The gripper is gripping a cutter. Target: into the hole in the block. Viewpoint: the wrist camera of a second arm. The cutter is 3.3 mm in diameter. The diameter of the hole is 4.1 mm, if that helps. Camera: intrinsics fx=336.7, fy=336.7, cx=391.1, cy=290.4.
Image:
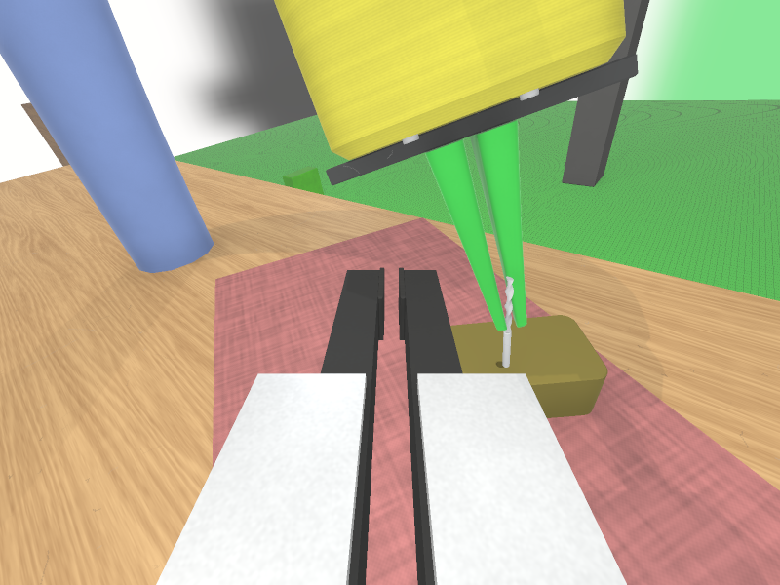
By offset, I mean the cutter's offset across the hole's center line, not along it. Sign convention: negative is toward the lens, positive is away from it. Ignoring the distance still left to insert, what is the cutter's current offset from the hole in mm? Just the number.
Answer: -2
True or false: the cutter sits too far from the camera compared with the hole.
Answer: False
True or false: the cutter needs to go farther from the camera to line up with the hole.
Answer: True
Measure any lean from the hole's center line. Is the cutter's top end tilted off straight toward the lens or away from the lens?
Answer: Toward the lens, 6 degrees.
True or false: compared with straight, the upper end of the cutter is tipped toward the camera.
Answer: True
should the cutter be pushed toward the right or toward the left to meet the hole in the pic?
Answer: toward the left
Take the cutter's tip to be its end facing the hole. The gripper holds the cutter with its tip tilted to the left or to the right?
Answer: The tip is tilted to the right.
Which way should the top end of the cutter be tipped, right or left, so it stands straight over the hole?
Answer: It should be tipped right.
